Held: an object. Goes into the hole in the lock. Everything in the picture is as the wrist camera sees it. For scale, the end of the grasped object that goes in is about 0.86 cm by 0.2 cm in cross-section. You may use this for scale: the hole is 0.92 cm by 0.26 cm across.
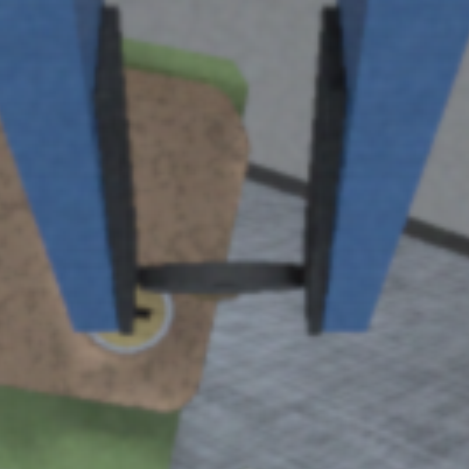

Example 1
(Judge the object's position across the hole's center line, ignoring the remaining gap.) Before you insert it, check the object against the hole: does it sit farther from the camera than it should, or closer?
Closer

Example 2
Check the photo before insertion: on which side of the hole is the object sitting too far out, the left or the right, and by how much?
The right, 14.8 mm

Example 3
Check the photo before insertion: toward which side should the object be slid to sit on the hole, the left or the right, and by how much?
The left, 14.8 mm

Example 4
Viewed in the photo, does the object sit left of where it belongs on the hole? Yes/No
No

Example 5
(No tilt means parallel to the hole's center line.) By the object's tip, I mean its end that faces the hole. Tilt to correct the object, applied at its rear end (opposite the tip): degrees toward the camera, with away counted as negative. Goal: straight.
-21°

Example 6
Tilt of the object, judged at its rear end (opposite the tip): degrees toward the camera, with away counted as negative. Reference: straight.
21°

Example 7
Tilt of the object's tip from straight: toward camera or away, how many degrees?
Away, 21°

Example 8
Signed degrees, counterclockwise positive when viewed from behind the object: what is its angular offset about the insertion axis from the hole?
+11

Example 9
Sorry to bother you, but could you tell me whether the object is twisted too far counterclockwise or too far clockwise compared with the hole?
Counterclockwise

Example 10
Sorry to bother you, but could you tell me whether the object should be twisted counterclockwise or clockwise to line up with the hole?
Clockwise
